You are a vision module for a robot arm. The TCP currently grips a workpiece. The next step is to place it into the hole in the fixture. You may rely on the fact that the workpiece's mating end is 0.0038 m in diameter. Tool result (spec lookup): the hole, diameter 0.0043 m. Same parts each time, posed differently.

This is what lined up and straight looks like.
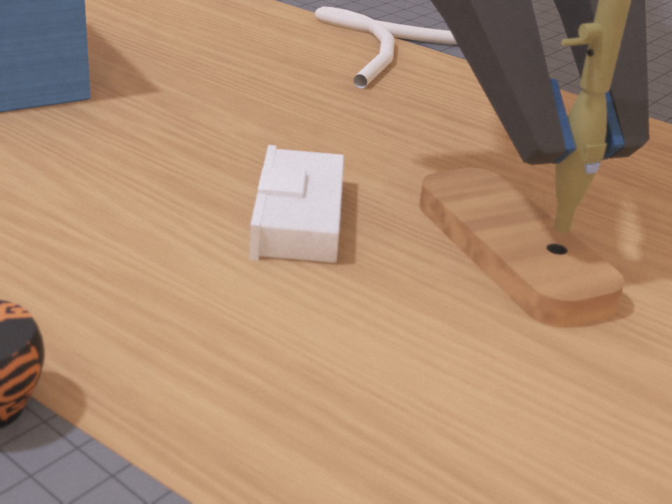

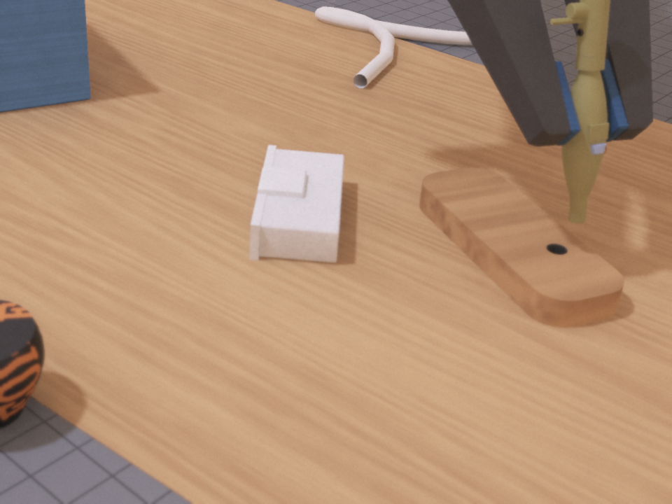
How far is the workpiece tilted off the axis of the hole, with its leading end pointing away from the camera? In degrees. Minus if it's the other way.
-9
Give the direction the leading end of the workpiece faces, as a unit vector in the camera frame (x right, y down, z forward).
[0.01, 0.93, 0.36]

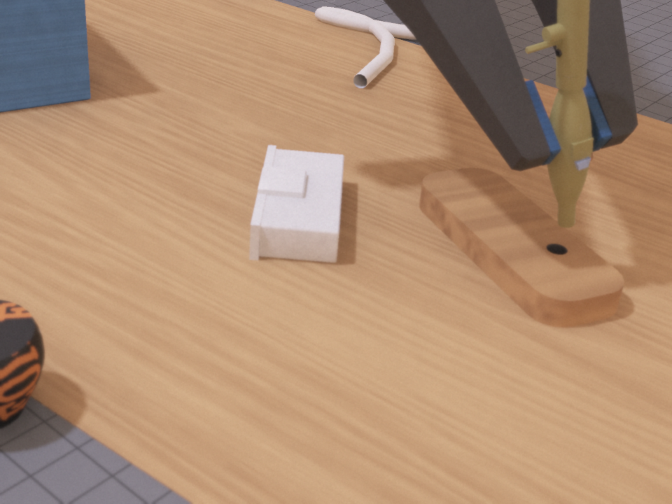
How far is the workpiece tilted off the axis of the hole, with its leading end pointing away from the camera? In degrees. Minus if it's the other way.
7
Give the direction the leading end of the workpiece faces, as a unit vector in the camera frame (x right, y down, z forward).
[0.11, 0.81, 0.57]

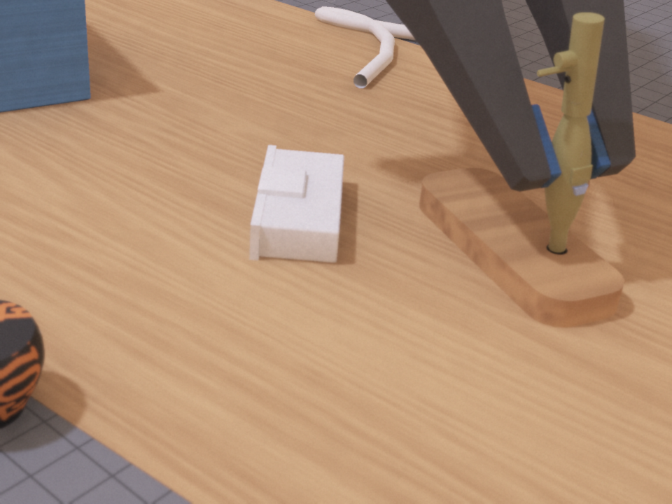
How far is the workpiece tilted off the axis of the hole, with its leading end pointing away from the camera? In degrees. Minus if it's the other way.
3
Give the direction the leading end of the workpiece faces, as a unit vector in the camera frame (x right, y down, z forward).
[0.01, 0.84, 0.55]
